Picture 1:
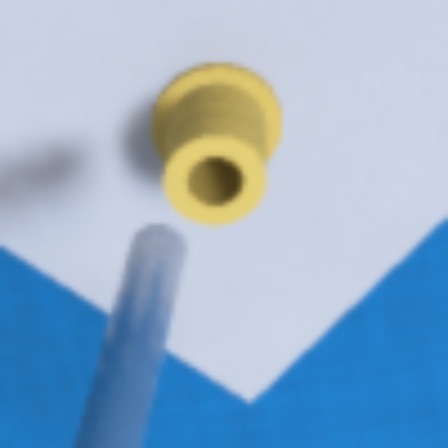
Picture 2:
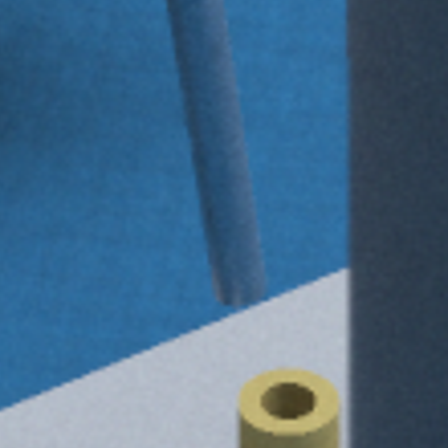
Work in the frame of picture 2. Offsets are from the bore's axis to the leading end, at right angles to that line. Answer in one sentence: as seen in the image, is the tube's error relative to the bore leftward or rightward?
Its error is leftward.

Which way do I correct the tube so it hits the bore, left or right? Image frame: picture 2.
right

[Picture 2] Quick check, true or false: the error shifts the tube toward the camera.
False

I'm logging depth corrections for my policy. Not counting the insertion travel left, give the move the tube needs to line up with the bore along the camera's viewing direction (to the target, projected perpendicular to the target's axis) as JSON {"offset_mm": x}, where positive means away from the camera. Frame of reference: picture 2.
{"offset_mm": -2.5}

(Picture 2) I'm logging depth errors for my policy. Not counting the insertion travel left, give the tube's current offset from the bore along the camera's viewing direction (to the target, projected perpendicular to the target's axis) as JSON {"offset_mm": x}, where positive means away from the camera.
{"offset_mm": 2.5}

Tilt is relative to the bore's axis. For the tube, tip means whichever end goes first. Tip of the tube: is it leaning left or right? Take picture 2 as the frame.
Right.

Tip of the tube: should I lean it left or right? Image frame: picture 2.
Left.
